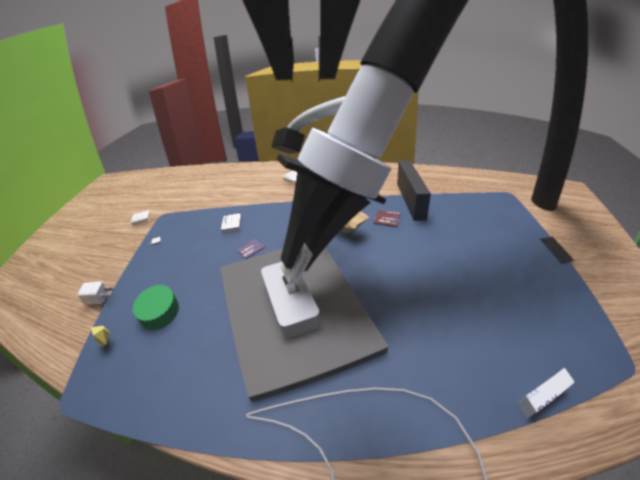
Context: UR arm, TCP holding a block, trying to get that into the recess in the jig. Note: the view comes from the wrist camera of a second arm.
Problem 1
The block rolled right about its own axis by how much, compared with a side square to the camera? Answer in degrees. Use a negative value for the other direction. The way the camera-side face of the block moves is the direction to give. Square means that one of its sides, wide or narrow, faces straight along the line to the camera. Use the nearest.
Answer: 35
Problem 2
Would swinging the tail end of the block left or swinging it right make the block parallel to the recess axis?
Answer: left
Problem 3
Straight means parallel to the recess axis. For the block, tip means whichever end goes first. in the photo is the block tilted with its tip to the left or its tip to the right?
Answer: left
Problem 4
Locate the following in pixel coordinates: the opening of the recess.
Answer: (290, 283)
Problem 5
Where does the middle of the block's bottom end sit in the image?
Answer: (288, 275)
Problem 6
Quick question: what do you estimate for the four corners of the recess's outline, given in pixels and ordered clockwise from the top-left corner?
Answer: (281, 276), (291, 273), (299, 291), (288, 295)
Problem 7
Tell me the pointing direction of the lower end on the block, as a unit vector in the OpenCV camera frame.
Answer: [-0.43, 0.83, 0.34]
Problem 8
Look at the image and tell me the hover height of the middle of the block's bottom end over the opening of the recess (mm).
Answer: 12 mm
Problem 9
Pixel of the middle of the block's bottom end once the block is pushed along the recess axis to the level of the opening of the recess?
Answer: (290, 283)
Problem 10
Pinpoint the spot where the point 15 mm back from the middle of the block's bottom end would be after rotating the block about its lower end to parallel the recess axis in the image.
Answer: (286, 264)
